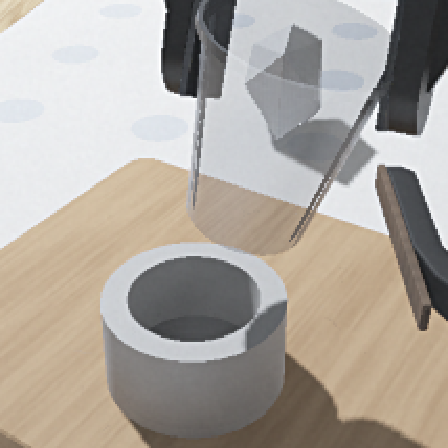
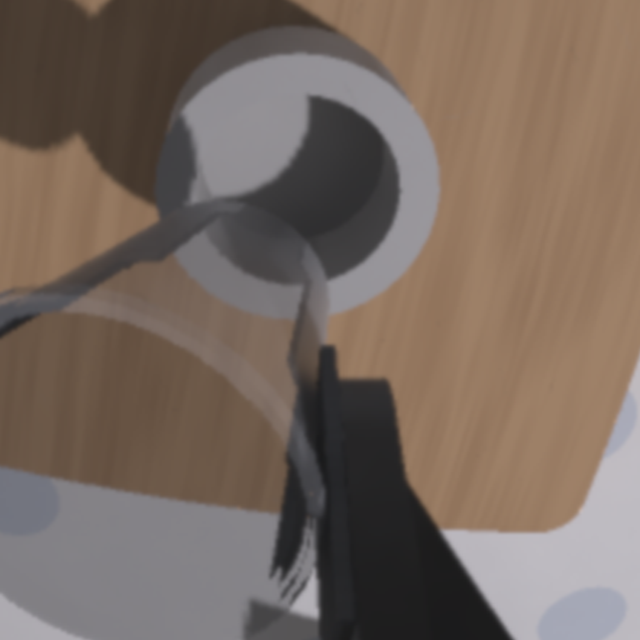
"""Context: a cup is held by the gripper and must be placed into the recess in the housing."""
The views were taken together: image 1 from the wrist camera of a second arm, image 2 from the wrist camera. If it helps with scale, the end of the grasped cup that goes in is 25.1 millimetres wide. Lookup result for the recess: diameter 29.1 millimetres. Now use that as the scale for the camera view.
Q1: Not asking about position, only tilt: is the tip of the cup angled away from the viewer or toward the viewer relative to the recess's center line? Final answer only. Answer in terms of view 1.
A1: away
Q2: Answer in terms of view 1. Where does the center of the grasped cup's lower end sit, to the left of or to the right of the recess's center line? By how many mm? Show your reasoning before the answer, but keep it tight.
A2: Tip at (245, 213), recess at (193, 296)
Gap along the axis ≈ 20.1 mm
Pushed straight in, it lands at (244, 290)
Its miss has a component of 50.7 px to the right
Scale that way ≈ 4.59 px/mm
Offset = 50.7 / 4.59 = 11.0 mm
Answer: 11.0 mm right
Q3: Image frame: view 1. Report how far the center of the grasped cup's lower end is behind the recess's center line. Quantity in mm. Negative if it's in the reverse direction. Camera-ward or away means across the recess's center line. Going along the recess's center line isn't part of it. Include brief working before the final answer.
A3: View 1: tip at (245, 213), recess at (193, 296)
View 2: tip at (229, 294), recess at (298, 193)
Let g be the gap along the axis, d the offset away from view 1's camera, and s the offset to the right in view 1
s ≈ 11.0 mm
In view 1 it looks 16.7 mm out along the axis: 0.78 g + 0.62 d - 0.02 s = 16.7
In view 2 it looks 11.5 mm out along the axis: 0.35 g + 0.91 d + 0.23 s = 11.5
Solving: g = 20.0 mm, d = 2.2 mm
Answer: 2.2
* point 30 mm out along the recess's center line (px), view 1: (191, 178)
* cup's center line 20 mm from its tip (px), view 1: (269, 137)
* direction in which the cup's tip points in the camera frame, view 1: [-0.20, 0.81, 0.54]
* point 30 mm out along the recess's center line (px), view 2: (311, 284)
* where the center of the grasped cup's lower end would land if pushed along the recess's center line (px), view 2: (231, 233)
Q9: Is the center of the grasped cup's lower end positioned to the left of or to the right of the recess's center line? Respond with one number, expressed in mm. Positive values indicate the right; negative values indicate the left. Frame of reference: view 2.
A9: -9.7
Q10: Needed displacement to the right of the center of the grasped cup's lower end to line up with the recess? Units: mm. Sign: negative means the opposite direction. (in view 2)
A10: 9.7
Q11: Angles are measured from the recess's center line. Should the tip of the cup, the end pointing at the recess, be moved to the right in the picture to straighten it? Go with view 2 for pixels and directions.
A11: No
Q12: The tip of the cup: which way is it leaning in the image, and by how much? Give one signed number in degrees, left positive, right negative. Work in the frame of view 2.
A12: -14°
